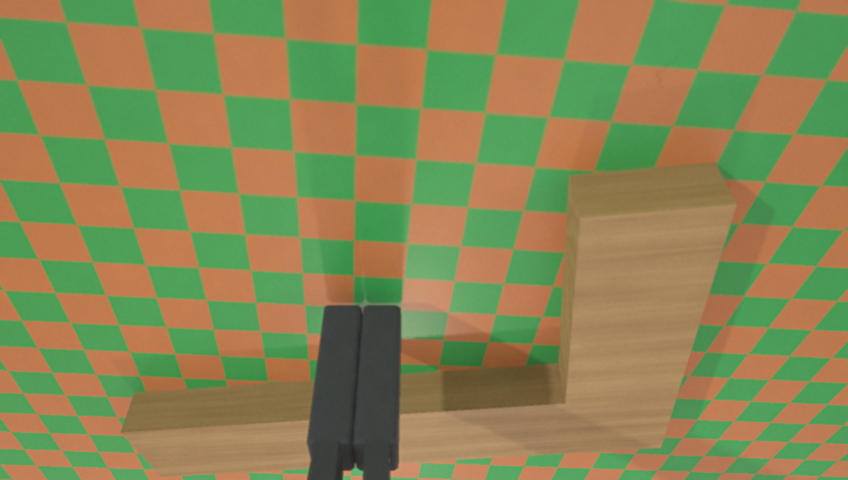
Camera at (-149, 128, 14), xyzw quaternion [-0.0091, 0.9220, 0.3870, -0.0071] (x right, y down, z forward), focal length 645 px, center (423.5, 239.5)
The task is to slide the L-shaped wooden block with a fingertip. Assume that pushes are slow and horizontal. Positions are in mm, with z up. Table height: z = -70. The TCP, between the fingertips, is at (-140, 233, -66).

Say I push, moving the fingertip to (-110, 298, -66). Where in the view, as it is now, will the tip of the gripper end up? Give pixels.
(265, 465)

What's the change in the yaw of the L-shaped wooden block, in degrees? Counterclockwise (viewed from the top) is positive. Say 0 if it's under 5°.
25
